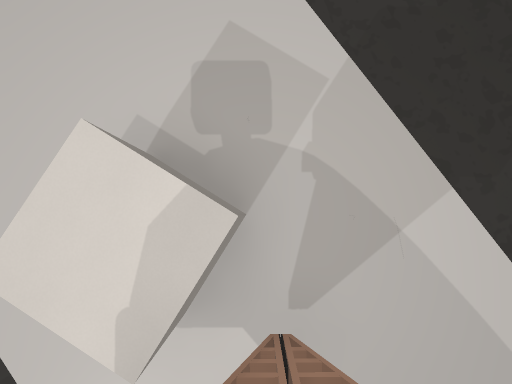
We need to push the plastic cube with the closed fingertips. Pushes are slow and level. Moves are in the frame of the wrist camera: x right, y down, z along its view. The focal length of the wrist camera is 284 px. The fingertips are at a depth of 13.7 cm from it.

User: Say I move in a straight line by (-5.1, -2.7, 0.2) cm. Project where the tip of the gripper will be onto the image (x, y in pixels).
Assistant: (175, 286)

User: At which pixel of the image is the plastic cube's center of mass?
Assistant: (144, 238)

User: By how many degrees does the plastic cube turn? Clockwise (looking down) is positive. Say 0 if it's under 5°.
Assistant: 33
